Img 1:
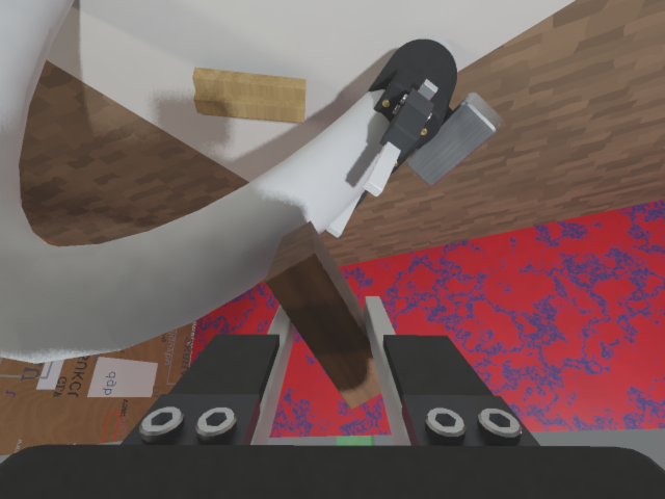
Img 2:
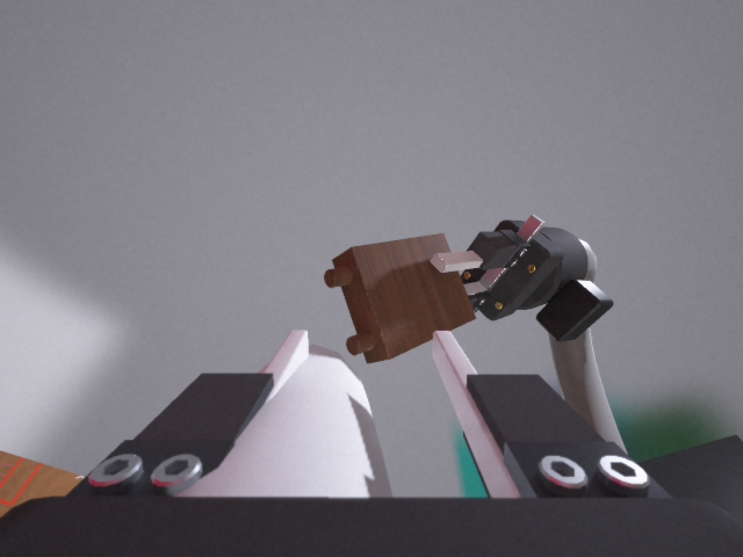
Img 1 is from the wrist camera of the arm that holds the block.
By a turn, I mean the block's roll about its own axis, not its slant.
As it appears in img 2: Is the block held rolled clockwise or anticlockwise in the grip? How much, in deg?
clockwise, 30°
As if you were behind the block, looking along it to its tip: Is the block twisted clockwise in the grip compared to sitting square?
no
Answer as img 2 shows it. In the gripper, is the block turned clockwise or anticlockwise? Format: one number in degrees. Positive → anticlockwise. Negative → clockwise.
-30
